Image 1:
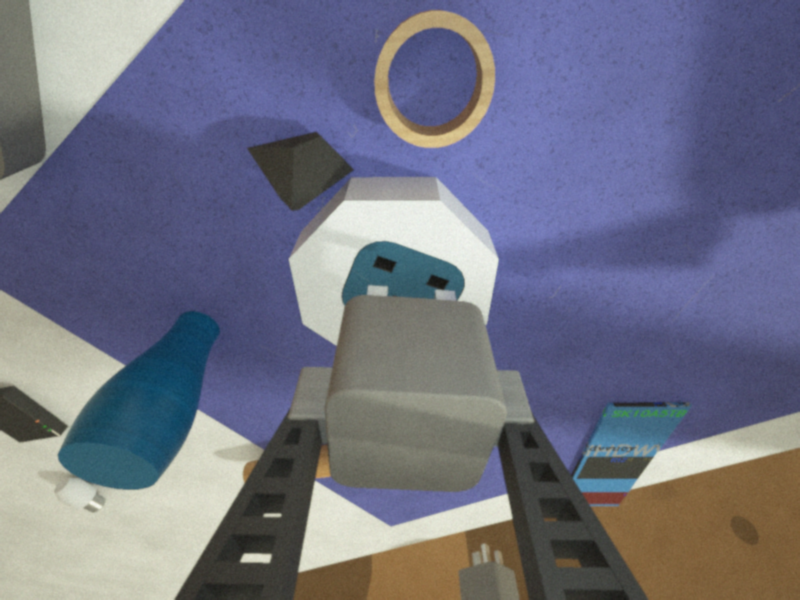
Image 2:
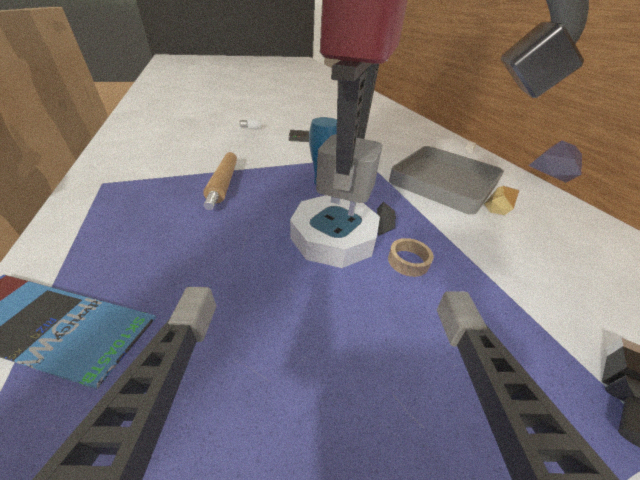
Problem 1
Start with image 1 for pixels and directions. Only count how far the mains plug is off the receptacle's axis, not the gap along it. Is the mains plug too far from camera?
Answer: No
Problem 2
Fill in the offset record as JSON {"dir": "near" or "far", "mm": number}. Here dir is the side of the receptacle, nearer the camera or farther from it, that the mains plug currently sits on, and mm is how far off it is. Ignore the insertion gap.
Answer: {"dir": "near", "mm": 5.4}
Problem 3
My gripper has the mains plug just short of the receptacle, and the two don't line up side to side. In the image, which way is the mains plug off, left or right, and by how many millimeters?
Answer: Right, 2.3 mm
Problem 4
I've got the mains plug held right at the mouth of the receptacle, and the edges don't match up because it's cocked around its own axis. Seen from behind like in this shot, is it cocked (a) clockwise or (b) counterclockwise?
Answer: b
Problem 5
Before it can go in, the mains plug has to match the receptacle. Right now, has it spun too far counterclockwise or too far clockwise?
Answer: counterclockwise
